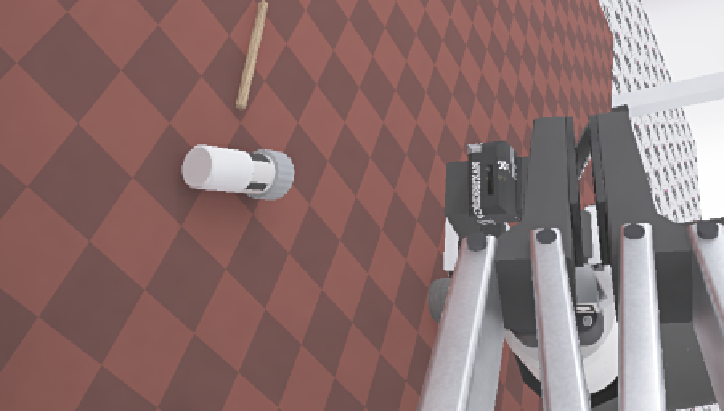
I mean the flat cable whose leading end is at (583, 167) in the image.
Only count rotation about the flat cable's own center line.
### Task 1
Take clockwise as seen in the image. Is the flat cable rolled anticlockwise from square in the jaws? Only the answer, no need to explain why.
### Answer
No
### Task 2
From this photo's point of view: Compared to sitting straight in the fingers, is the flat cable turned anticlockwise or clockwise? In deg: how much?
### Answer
Clockwise, 30.8 degrees
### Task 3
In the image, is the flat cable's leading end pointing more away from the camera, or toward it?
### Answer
Away
